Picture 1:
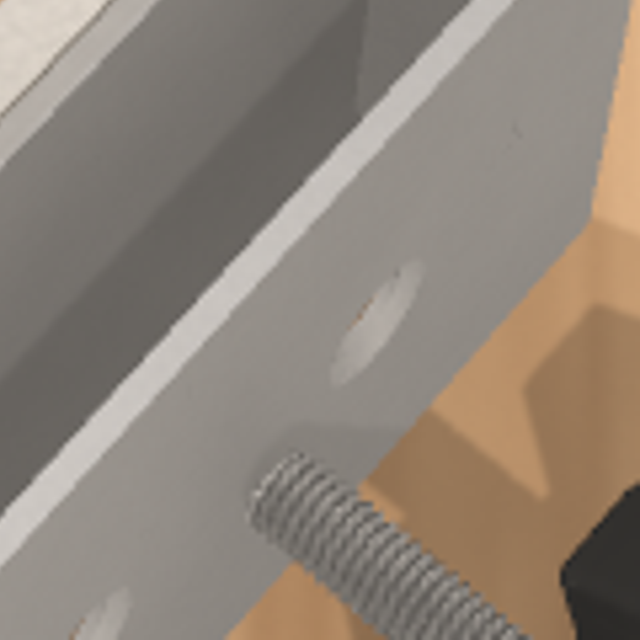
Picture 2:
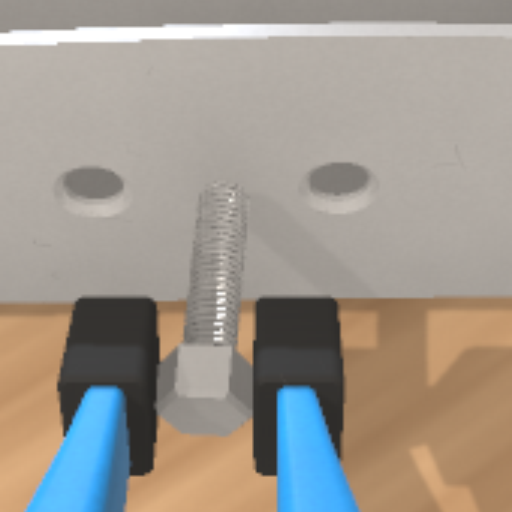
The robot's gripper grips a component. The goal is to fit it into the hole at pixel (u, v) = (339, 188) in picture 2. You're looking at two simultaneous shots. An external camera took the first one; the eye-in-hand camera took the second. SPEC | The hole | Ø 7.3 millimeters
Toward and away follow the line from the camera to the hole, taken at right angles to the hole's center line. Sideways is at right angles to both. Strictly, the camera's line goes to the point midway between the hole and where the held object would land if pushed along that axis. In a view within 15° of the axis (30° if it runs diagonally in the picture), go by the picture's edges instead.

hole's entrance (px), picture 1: (376, 322)
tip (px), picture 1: (274, 483)
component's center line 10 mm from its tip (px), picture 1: (399, 589)
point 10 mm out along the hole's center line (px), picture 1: (506, 417)
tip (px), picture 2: (223, 197)
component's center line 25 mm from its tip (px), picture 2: (206, 384)
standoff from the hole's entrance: 2.3 mm
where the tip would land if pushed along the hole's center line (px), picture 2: (224, 182)
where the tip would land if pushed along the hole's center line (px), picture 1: (244, 461)

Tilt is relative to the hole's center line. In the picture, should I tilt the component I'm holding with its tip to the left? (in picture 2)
Yes

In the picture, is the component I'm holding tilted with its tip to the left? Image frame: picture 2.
No

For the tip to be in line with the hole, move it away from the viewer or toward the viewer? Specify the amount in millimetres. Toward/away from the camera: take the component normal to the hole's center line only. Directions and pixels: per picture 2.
away, 1.5 mm

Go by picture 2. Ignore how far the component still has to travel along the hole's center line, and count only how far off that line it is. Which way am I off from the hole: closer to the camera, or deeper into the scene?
Closer to the camera.
